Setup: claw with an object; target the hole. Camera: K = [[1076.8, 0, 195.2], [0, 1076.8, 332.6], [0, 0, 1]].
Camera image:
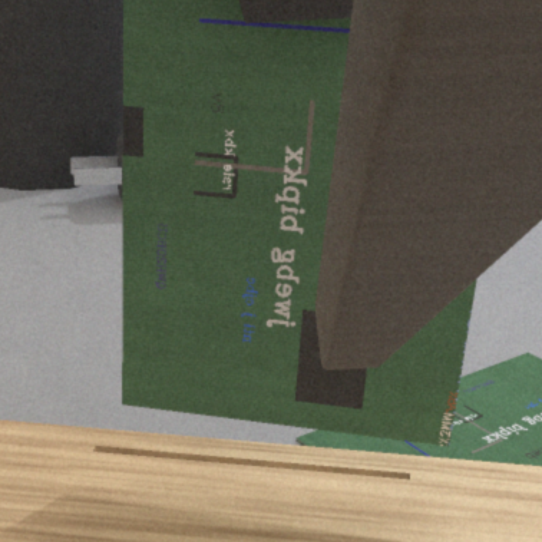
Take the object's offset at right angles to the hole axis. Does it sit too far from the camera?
No.
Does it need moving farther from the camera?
Yes.
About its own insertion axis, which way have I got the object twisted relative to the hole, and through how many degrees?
Clockwise, through 5 degrees.
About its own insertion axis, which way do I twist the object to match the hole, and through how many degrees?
Counterclockwise, through 5 degrees.
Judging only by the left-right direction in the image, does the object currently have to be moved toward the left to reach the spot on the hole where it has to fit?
Yes
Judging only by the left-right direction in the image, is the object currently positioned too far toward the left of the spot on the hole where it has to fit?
No
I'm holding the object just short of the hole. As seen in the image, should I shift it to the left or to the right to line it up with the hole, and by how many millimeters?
To the left, 4.9 mm
